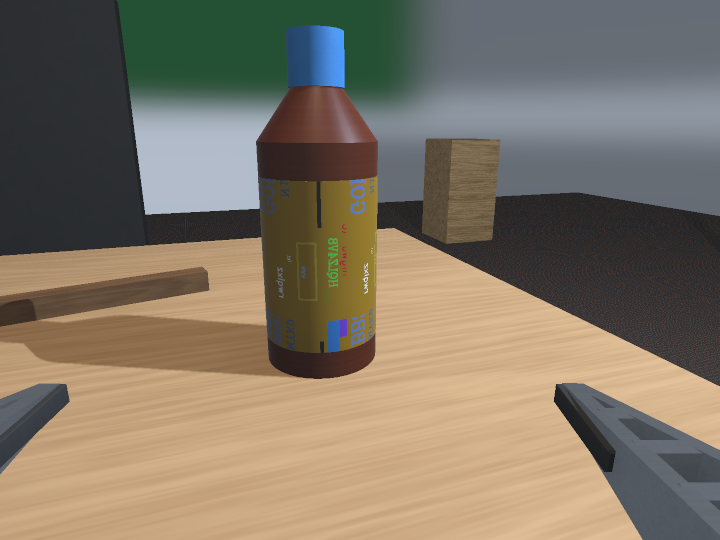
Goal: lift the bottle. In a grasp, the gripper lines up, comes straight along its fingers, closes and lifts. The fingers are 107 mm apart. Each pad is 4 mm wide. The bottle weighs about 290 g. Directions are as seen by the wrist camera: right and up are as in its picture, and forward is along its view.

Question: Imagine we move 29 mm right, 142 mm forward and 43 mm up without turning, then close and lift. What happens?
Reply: A finger hits the bottle on the way in.

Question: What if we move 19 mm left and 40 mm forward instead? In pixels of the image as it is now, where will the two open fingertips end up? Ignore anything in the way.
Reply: (86, 358) and (437, 358)

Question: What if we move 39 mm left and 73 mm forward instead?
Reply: (82, 342) and (369, 342)

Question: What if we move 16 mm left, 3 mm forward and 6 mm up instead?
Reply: (6, 361) and (478, 361)

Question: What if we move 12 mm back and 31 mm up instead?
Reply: (29, 247) and (580, 247)

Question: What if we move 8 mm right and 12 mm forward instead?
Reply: (133, 379) and (567, 379)

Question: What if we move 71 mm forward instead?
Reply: (187, 342) and (475, 342)
